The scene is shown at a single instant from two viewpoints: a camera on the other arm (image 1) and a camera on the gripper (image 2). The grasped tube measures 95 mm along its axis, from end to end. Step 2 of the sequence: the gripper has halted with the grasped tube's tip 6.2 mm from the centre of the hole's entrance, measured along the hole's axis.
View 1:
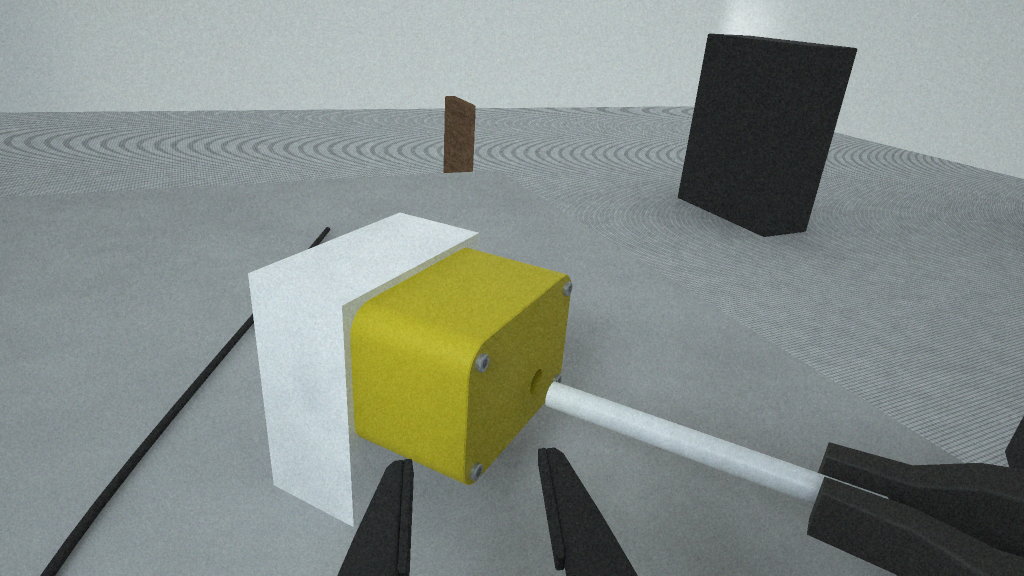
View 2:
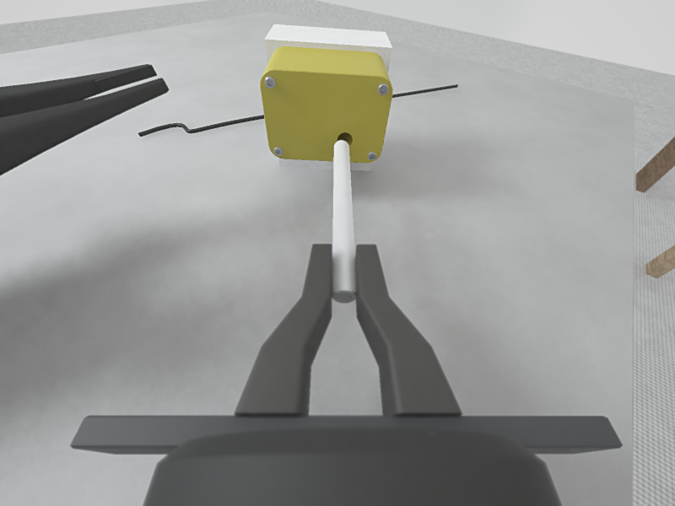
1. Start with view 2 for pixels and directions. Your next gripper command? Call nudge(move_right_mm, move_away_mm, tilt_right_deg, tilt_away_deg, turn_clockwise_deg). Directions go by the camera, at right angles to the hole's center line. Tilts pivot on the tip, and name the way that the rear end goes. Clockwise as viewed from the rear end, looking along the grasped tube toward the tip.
nudge(2.0, -1.0, 0, 0, 0)
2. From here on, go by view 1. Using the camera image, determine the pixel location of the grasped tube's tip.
(551, 393)
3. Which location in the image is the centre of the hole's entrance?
(536, 381)
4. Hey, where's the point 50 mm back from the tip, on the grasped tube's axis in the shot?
(709, 450)
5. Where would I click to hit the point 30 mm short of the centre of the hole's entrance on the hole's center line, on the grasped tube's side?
(624, 413)
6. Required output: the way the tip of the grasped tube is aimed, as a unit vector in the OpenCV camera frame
[-0.88, -0.25, 0.40]
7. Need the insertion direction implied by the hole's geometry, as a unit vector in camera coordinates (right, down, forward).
[-0.88, -0.25, 0.40]
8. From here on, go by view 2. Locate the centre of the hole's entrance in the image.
(344, 140)
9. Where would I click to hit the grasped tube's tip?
(341, 147)
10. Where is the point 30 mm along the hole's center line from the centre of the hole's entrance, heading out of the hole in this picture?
(345, 170)
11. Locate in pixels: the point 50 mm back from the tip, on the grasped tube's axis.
(342, 207)
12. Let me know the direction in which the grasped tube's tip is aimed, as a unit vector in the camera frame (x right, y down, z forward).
[0.00, -0.76, 0.64]
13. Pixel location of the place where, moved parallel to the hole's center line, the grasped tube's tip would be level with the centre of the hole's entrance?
(341, 141)
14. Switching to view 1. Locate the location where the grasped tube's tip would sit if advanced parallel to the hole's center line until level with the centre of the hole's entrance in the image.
(533, 387)
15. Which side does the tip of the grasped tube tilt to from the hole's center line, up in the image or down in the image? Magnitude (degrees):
0.0°
